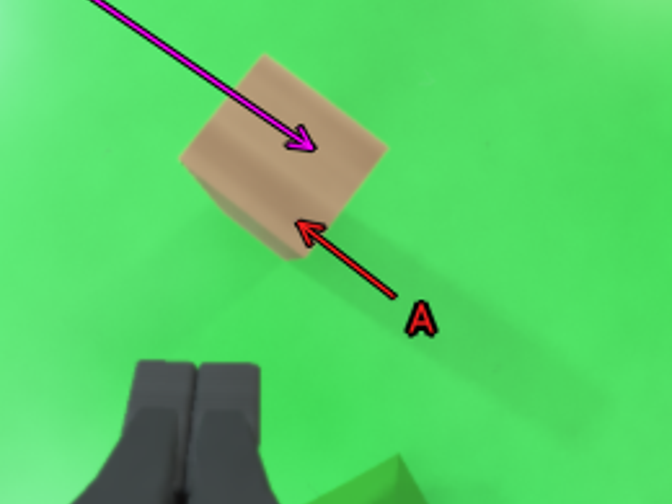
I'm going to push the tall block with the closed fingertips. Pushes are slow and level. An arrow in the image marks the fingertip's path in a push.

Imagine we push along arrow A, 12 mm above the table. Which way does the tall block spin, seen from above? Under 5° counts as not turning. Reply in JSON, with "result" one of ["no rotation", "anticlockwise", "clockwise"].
{"result": "no rotation"}
